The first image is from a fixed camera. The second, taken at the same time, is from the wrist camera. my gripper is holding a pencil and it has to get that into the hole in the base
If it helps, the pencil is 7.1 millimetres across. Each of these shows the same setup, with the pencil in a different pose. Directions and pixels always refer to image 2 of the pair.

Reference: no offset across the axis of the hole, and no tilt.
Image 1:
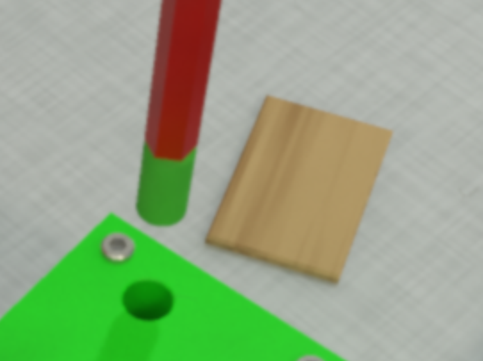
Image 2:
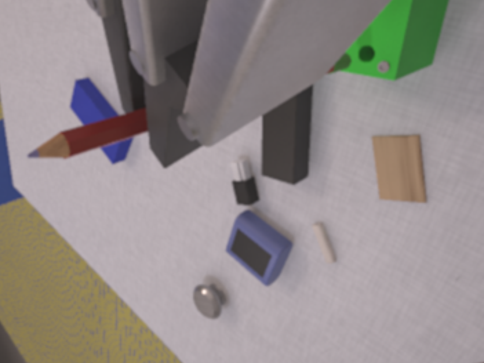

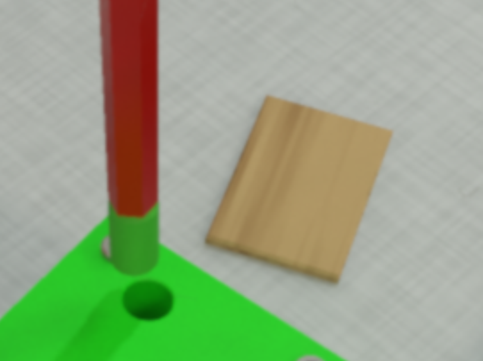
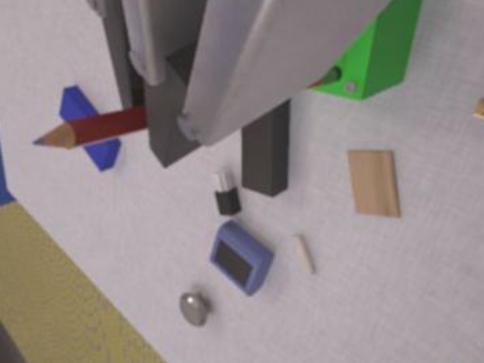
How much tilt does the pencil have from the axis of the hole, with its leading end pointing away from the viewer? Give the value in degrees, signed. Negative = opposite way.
5.0
